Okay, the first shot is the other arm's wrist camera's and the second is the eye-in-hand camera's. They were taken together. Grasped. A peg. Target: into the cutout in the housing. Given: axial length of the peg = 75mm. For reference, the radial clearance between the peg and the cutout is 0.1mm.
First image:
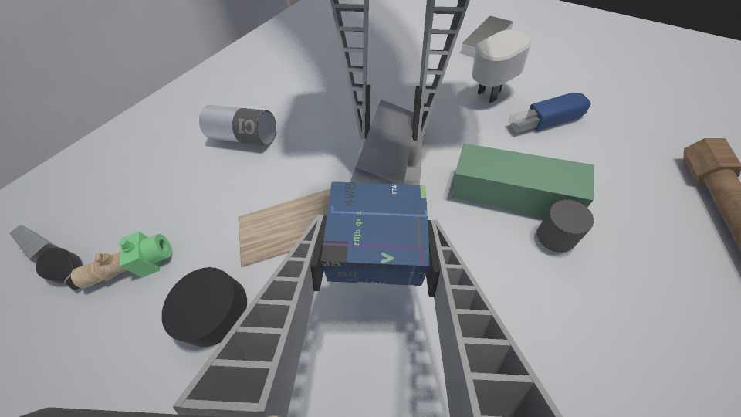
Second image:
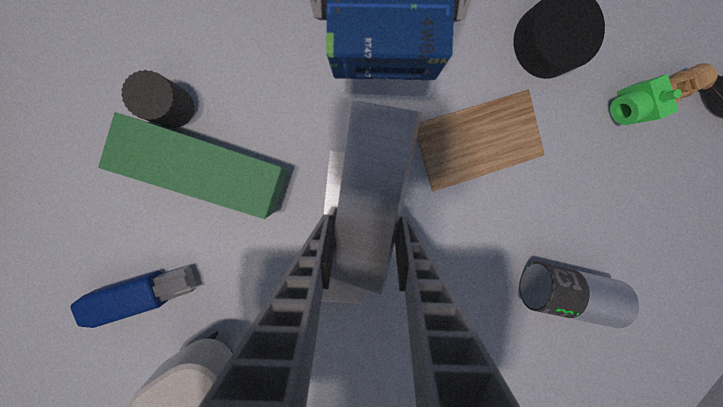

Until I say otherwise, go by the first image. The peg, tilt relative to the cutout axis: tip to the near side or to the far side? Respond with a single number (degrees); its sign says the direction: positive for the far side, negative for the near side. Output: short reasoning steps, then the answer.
Tip at (376, 183)
50 mm back along its center line: (390, 131)
If it were straight, that would be at (379, 112)
The difference has a component of 16.7 px to the far side
At about 1.29 px/mm, that's 16.7 / 1.29 = 12.9 mm
Its rear end leans asin(12.9 / 50) = 15° that way, so its tip points to the near side
=> -15
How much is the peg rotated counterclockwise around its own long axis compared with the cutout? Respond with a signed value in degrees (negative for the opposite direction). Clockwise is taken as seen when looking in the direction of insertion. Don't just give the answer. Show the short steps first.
Across its tip, its midline runs from (352, 174) to (399, 192)
Matched to the cutout, that would run from (351, 179) to (401, 187)
So it's rolled about 17° counterclockwise
=> 17
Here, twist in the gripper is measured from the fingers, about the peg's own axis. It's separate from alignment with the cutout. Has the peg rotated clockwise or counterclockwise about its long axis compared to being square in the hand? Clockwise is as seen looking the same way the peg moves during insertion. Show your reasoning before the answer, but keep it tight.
Across its tip, its midline runs from (352, 174) to (399, 192)
Square in the fingers, that would run from (351, 180) to (401, 186)
So it's rolled about 18° counterclockwise
=> counterclockwise
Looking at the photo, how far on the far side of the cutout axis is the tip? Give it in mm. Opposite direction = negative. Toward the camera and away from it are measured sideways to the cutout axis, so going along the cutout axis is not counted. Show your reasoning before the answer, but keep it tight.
The first image: tip at (376, 183), cutout at (375, 200)
The second image: tip at (387, 106), cutout at (389, 72)
Let g be the gap along the axis, d the offset away from the first image's camera, and s the offset to the right in the first image
s ≈ 0.1 mm
In the first image it looks 8.2 mm out along the axis: 0.84 g - 0.55 d = 8.2
In the second image it looks 11.5 mm out along the axis: 0.95 g + 0.32 d - 0.02 s = 11.5
Solving: g = 11.3 mm, d = 2.4 mm
=> 2.4
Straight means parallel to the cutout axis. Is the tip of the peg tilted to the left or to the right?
The tip is tilted to the left.
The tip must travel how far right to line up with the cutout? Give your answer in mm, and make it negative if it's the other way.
-0.1
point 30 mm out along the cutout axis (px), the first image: (377, 150)
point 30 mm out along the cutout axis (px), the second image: (386, 156)
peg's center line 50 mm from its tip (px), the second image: (366, 228)
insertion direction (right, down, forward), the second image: [0.02, -1.00, -0.06]
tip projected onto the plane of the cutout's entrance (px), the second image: (388, 75)
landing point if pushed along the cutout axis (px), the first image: (375, 203)
